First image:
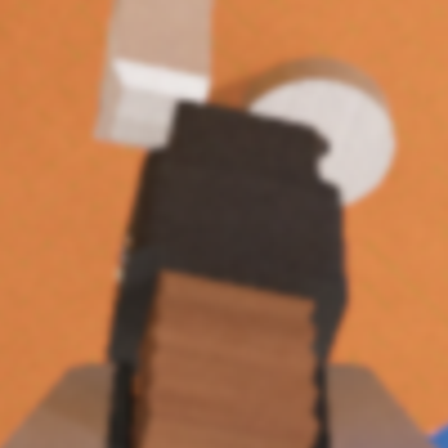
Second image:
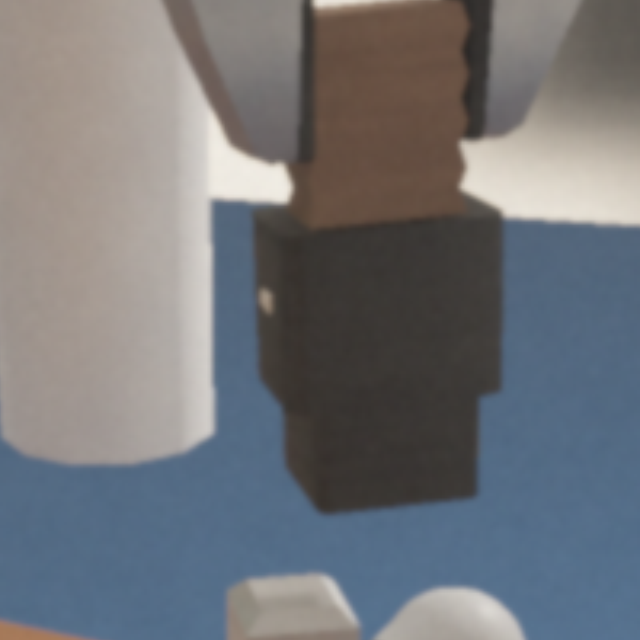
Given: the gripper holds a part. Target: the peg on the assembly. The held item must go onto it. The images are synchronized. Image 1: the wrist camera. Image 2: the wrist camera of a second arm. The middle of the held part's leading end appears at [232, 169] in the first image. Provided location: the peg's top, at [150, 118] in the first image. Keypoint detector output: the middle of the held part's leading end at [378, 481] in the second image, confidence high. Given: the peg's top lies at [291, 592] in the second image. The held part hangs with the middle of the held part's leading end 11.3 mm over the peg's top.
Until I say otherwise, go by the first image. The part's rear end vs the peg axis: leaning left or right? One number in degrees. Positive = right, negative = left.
-1
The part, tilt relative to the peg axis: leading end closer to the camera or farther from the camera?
Farther
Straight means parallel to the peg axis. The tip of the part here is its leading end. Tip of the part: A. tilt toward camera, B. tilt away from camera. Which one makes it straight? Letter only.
A
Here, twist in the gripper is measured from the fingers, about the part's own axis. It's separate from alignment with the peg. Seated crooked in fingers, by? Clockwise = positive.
+13°
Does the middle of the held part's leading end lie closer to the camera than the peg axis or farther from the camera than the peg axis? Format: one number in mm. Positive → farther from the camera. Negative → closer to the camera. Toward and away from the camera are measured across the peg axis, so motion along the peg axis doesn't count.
-0.7
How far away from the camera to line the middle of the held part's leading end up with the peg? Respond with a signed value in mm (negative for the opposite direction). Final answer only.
0.7
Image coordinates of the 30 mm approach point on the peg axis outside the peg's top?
[136, 269]
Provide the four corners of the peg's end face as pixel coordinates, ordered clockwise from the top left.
[124, 84], [189, 98], [175, 151], [111, 138]
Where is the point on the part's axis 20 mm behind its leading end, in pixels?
[228, 270]
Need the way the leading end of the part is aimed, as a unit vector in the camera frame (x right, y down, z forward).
[0.02, -0.52, 0.85]
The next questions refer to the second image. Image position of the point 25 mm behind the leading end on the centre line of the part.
[374, 258]
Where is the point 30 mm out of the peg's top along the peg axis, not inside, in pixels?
[292, 331]
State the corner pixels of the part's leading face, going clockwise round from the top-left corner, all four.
[282, 465], [432, 448], [482, 499], [318, 517]
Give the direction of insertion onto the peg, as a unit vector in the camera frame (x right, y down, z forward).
[0.06, 0.92, 0.39]
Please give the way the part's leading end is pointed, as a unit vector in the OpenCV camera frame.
[0.09, 0.93, 0.36]
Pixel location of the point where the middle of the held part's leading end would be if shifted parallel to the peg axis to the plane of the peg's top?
[375, 575]
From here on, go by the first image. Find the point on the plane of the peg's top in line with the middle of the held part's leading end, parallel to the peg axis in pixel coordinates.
[233, 117]
